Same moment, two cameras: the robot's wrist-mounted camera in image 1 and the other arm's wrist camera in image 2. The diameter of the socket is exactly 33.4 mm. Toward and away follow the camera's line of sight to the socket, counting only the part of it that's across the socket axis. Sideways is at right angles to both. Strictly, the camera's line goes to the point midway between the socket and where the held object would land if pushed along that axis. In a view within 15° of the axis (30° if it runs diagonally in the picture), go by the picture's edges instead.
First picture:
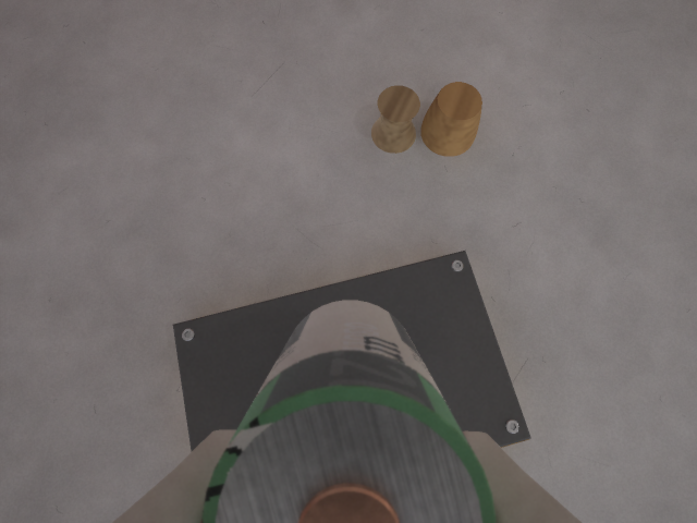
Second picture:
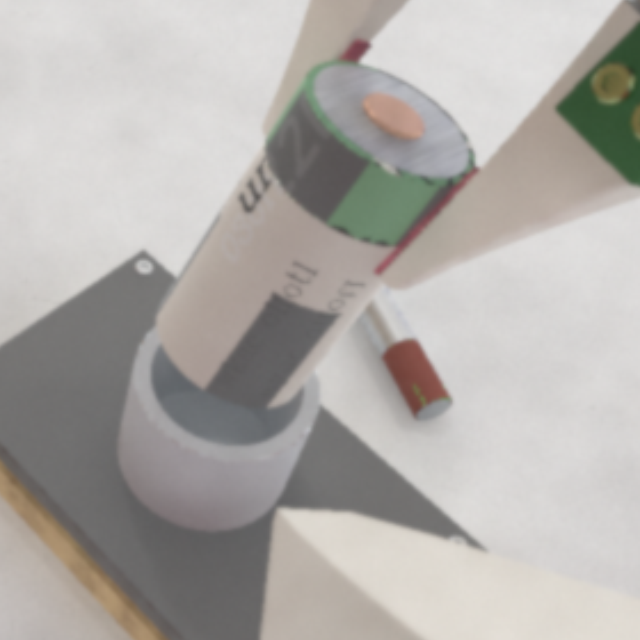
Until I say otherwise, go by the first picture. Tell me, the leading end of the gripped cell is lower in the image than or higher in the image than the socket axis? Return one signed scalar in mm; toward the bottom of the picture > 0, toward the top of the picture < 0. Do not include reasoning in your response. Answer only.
-3.6
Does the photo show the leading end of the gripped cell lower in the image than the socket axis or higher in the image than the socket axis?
higher
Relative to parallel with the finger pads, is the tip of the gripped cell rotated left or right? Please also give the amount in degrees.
0.0°
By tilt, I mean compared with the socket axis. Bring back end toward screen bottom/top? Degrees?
Toward screen top, 19.9°
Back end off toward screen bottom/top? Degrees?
Toward screen bottom, 19.9°
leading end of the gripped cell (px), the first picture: (349, 365)
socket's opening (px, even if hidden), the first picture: (353, 380)
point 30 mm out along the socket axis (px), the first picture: (354, 378)
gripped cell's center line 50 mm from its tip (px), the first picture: (349, 476)
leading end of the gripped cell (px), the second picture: (228, 346)
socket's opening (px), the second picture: (226, 379)
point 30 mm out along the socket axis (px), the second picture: (254, 297)
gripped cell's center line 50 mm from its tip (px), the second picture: (357, 166)
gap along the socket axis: 16.2 mm
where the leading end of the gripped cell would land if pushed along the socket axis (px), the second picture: (215, 388)
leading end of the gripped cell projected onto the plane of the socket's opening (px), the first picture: (349, 367)
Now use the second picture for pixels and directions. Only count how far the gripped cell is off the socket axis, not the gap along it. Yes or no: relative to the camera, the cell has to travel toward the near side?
No
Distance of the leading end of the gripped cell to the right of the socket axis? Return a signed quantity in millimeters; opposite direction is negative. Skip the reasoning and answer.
-1.8
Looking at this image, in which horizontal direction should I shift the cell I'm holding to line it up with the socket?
To the right.
